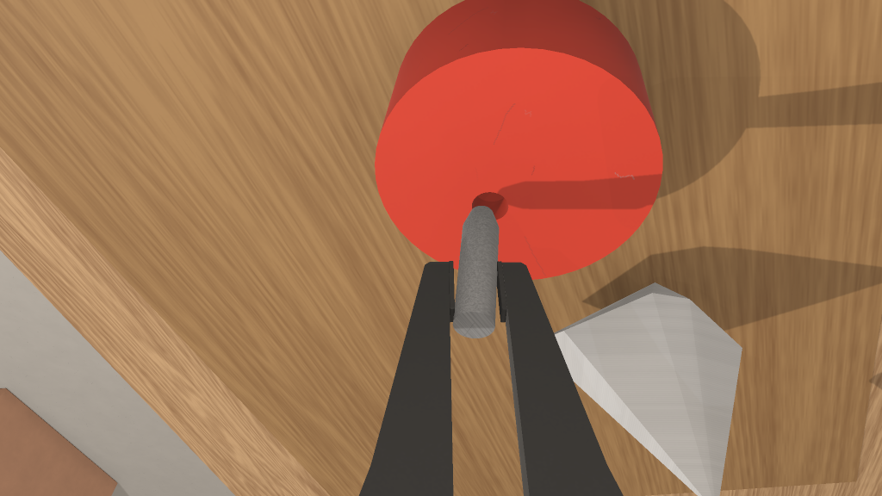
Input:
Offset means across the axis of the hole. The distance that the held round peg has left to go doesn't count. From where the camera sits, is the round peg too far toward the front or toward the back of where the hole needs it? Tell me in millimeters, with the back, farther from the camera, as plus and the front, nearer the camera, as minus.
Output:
-3.8 mm

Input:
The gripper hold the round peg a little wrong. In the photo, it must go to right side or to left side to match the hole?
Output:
Right side

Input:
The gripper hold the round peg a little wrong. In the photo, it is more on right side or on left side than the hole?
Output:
Left side

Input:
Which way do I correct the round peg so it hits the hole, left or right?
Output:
right

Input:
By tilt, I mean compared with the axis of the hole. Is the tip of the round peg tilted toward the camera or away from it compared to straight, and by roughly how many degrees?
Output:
Toward the camera, 2°

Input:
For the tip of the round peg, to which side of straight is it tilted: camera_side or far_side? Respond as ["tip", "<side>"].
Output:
["tip", "camera_side"]
